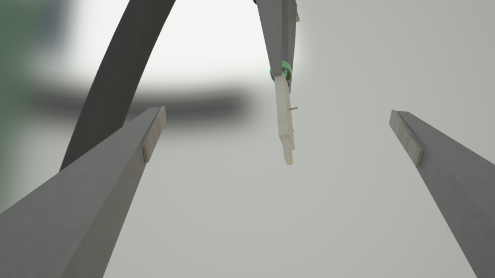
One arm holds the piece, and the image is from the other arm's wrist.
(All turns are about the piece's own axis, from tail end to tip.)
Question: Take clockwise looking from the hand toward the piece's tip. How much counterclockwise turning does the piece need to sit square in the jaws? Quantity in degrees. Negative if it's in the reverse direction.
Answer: -1

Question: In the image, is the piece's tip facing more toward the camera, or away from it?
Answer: toward
